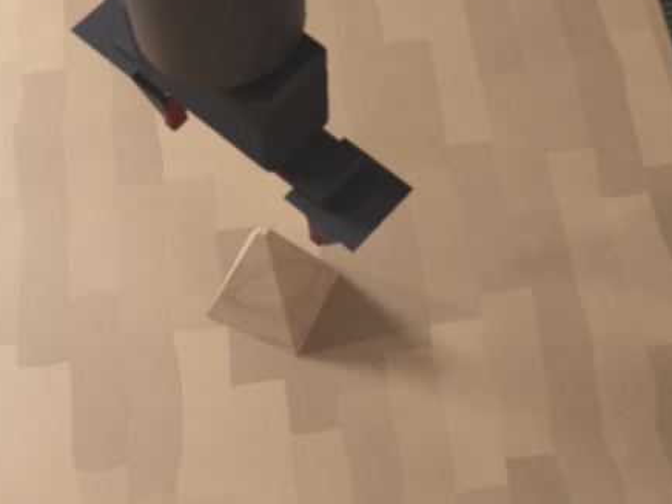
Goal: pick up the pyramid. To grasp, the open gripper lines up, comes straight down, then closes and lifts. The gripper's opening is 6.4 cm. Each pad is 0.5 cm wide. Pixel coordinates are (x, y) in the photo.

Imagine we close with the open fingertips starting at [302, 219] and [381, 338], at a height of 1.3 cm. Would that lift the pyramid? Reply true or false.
false
